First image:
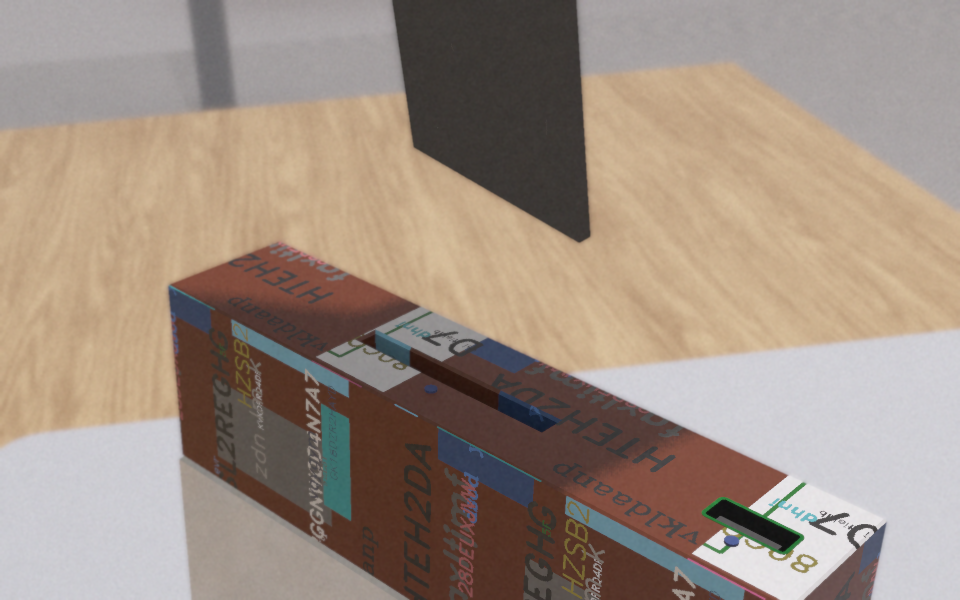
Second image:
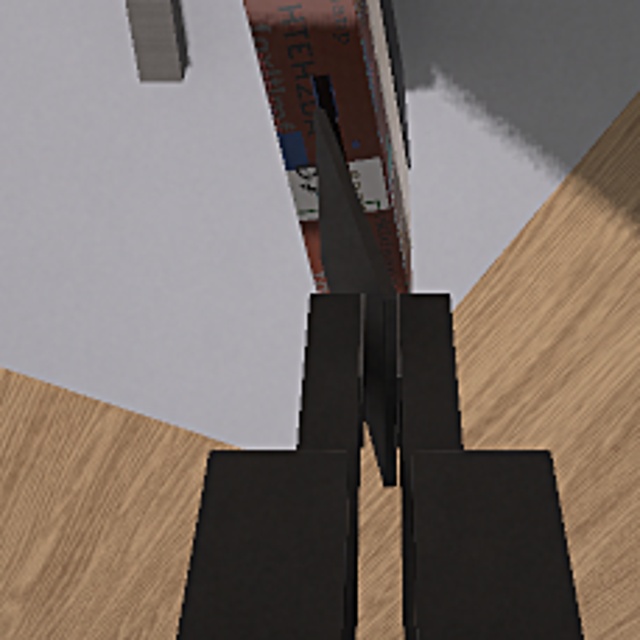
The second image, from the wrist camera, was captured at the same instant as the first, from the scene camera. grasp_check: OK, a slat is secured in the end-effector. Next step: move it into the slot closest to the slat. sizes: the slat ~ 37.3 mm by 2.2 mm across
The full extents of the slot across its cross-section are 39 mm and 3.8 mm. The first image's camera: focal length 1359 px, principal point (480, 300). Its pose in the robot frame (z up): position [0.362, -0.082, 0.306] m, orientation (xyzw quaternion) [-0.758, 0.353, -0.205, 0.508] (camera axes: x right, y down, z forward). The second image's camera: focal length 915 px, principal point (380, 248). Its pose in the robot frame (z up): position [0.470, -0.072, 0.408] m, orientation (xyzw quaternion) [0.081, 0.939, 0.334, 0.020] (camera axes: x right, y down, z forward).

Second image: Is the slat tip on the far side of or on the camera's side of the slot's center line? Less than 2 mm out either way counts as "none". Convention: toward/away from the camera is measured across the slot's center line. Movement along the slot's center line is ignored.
Camera's side

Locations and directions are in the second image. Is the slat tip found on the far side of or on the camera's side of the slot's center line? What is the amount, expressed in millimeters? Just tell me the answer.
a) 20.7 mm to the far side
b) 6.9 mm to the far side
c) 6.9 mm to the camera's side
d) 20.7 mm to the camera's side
c

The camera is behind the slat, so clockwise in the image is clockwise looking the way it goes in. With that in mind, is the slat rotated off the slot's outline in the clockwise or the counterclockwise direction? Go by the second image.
It's rotated off in the clockwise direction.

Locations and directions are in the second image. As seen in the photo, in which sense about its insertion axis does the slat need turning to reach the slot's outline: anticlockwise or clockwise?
anticlockwise

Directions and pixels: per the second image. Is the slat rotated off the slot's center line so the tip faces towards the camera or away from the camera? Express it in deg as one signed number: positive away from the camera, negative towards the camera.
+4

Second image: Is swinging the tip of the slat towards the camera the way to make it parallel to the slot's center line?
Yes

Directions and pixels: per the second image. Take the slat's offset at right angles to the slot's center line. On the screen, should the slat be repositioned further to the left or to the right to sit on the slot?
It should be repositioned further to the right.

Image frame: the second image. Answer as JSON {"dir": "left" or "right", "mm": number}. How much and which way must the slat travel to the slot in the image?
{"dir": "right", "mm": 2.2}

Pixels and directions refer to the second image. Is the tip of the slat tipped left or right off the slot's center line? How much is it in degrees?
Left, 11°

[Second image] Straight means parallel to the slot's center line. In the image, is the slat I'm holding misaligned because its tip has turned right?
No

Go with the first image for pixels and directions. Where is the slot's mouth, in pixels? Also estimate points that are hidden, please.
(453, 377)

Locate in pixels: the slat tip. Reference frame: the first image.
(496, 190)

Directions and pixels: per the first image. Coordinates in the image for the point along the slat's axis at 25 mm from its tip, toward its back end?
(479, 30)

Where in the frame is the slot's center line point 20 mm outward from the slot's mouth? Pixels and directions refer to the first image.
(456, 263)

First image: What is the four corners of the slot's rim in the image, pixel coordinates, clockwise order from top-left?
(358, 339), (375, 331), (557, 420), (541, 430)

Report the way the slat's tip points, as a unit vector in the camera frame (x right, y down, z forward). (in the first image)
[0.10, 0.80, 0.60]

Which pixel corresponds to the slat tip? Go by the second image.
(322, 188)

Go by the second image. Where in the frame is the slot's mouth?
(335, 147)

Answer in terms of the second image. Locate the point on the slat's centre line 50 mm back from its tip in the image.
(363, 314)

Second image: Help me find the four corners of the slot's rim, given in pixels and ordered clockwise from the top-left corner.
(312, 77), (328, 75), (356, 210), (342, 212)

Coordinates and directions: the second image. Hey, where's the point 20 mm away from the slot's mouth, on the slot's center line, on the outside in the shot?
(332, 185)

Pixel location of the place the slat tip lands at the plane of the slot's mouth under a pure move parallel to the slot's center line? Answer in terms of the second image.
(329, 121)

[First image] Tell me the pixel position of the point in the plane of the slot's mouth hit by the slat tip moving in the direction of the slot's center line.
(489, 394)
